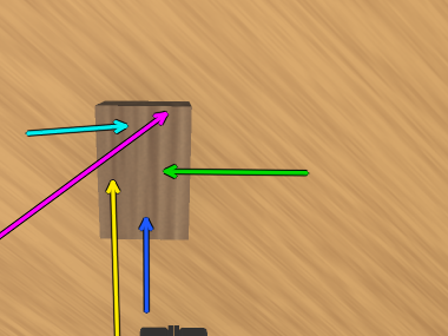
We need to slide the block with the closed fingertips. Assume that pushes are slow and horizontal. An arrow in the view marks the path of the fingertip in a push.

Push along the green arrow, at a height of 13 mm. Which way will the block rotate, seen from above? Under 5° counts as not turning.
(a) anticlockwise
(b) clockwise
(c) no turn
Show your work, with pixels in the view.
The push goes from [306, 173] to [165, 171].
In the view, it goes mostly left.
The center of mass is at [145, 168].
The push's line passes through the center of mass.
Pushing left, through the center of mass, slides it with almost no turn.
Answer: c
